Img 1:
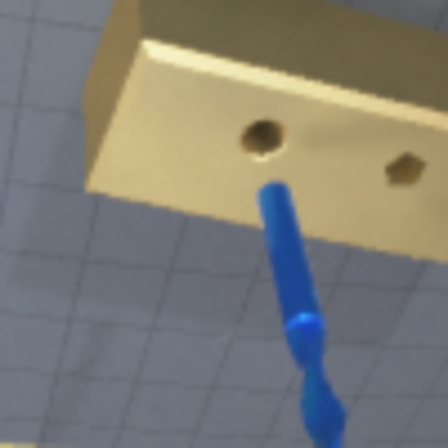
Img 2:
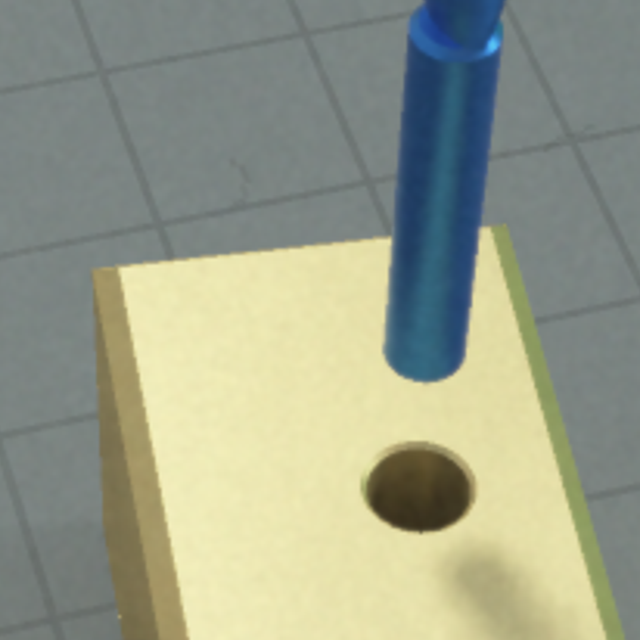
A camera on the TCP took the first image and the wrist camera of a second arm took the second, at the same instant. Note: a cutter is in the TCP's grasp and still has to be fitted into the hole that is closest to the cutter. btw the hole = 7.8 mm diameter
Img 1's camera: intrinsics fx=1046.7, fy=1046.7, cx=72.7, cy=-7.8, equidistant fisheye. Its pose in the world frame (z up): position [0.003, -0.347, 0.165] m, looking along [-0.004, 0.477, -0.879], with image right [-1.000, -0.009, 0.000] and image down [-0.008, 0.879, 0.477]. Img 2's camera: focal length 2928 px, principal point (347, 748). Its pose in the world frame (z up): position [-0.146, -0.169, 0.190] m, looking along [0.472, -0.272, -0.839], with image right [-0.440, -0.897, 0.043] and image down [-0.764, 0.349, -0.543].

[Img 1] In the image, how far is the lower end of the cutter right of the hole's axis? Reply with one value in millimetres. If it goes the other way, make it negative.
-0.6
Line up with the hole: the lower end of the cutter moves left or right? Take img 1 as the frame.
Right
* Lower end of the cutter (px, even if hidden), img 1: (273, 192)
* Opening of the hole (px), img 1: (264, 139)
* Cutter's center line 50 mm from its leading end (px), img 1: (328, 434)
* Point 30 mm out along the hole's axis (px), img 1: (292, 255)
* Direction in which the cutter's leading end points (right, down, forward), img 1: [0.00, -0.48, 0.88]
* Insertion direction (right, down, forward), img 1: [0.00, -0.48, 0.88]
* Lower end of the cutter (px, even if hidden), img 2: (423, 356)
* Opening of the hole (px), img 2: (418, 486)
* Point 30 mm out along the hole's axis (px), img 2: (448, 203)
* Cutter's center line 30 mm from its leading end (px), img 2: (455, 35)
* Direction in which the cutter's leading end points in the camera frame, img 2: [-0.04, 0.54, 0.84]
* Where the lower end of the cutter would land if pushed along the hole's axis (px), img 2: (411, 482)
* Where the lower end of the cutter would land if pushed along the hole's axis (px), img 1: (260, 141)
